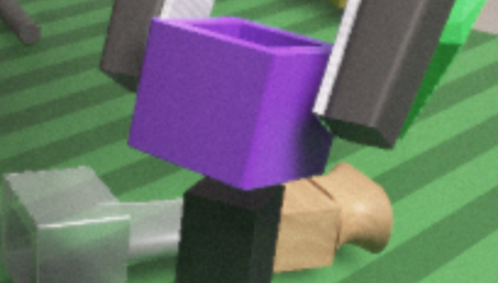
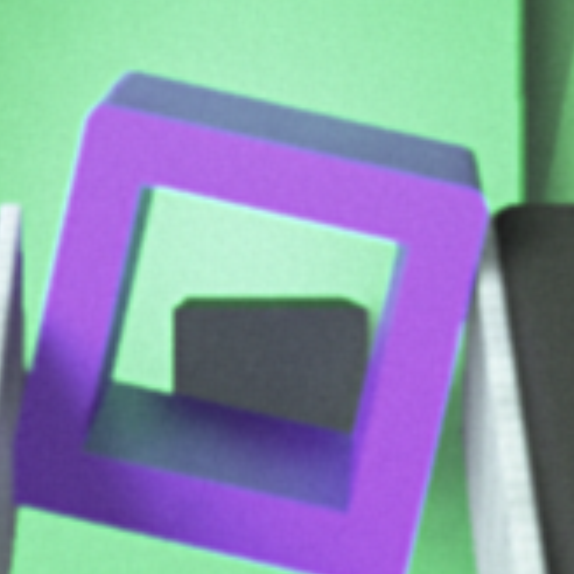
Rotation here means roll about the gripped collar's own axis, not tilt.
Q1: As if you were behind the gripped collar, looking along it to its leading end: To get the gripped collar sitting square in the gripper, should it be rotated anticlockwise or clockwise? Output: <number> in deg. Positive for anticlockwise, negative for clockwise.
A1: 13
